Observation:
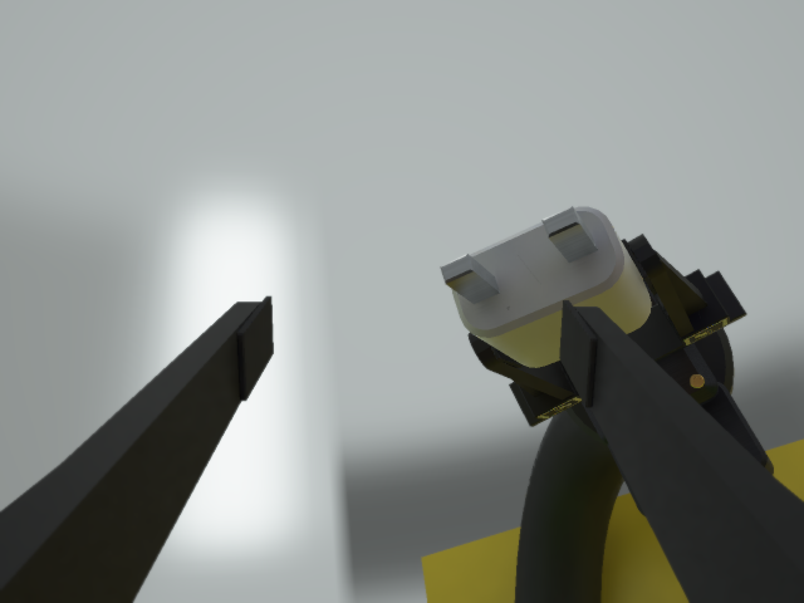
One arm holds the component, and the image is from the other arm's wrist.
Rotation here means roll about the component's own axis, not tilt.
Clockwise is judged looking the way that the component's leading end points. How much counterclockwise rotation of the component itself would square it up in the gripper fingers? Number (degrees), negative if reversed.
-7.3

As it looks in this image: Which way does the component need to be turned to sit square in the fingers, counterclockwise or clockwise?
Counterclockwise

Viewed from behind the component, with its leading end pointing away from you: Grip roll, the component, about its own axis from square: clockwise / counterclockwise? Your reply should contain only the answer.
Counterclockwise

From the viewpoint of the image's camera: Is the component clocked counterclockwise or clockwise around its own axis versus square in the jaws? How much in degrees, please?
7.3° clockwise
